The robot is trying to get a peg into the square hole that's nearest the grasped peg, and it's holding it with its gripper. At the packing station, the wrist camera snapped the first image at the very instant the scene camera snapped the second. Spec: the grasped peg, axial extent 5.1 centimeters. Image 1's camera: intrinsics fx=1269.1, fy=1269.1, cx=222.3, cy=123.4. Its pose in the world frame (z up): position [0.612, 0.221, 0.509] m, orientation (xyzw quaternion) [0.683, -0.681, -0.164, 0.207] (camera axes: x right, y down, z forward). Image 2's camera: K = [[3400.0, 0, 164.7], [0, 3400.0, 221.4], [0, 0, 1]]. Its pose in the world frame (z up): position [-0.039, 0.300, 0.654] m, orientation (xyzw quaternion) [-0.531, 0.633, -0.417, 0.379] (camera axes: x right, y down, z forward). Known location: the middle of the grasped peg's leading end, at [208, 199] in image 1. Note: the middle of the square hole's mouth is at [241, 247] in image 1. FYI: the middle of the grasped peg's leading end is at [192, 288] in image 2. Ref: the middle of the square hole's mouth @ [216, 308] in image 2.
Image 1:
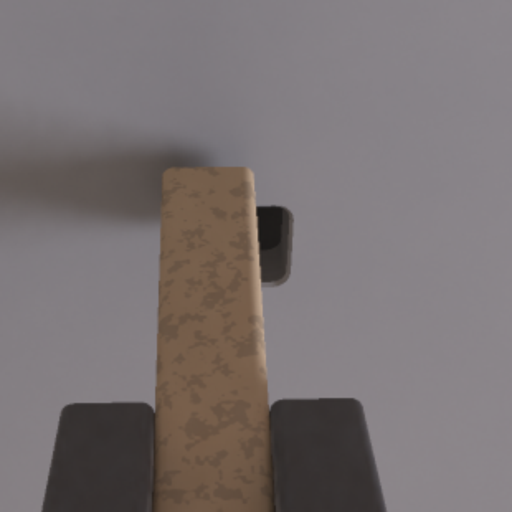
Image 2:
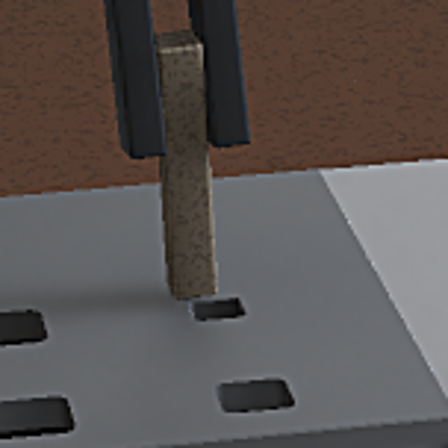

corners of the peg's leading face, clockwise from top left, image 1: [167, 168], [247, 167], [247, 228], [170, 230]
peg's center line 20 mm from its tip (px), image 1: [211, 352]
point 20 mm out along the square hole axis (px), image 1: [258, 386]
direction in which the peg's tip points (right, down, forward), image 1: [-0.02, -0.57, 0.82]
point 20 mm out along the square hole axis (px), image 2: [213, 209]
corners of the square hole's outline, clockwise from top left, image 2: [188, 301], [236, 297], [245, 316], [196, 320]
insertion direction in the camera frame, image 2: [0.04, 0.93, 0.36]
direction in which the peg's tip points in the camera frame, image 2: [0.06, 0.89, 0.44]
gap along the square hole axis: 1.6 mm
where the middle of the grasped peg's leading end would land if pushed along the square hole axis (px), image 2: [192, 296]
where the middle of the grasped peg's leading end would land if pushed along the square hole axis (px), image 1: [207, 189]
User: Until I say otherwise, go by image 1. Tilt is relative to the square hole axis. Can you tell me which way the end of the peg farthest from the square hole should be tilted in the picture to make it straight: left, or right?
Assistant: Right
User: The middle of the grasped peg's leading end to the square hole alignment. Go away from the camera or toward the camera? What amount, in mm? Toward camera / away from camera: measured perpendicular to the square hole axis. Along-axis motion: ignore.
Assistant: 7.2 mm away
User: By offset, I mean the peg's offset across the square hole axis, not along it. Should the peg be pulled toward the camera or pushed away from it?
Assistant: pushed
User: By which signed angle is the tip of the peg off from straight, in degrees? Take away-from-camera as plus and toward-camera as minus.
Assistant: -4.5°
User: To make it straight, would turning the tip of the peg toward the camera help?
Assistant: No
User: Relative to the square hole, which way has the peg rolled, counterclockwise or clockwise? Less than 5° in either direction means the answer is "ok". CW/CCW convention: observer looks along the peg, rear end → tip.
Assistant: ok
